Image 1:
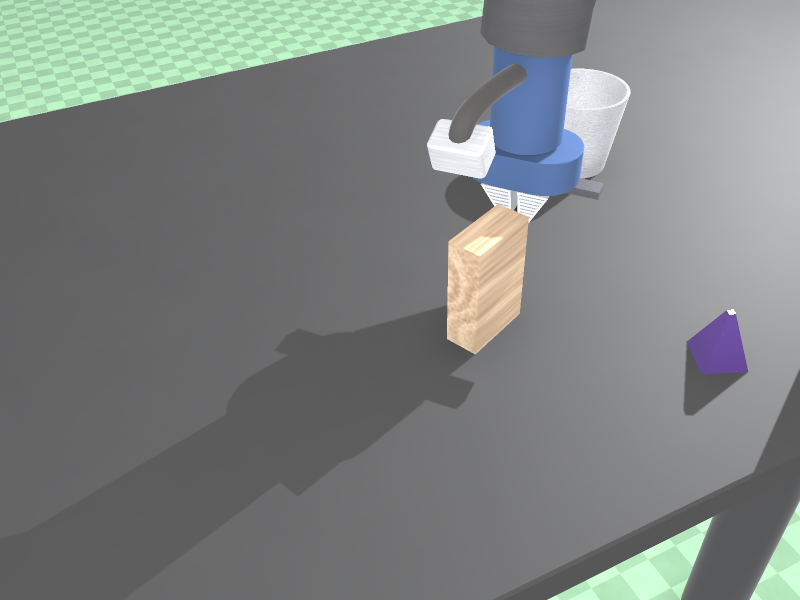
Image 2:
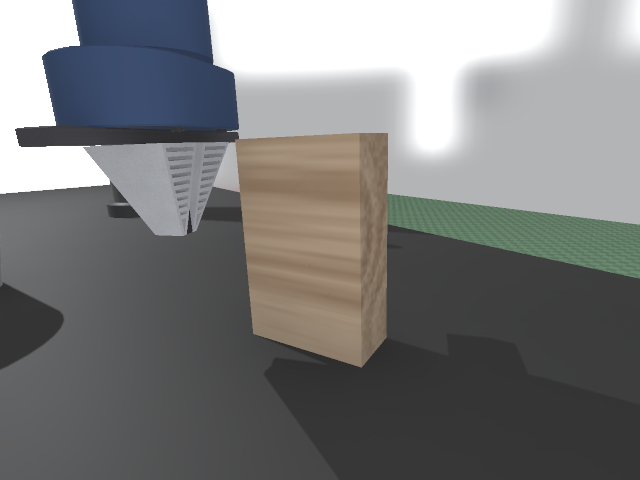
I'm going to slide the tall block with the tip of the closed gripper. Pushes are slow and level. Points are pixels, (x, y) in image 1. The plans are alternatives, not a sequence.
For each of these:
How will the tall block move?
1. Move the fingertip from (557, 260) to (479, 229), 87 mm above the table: It starts to tip over.
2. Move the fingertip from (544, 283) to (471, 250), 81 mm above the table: It starts to tip over.
